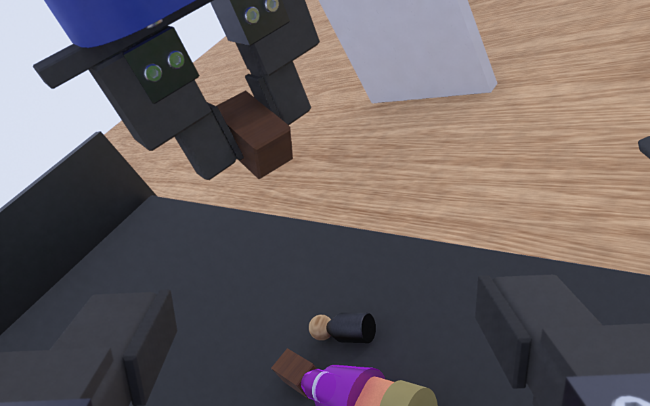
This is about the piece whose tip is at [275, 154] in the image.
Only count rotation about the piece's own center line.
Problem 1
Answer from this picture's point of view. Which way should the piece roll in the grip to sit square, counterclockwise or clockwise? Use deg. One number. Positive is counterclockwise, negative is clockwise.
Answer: +6.0
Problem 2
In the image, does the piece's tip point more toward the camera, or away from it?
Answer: toward
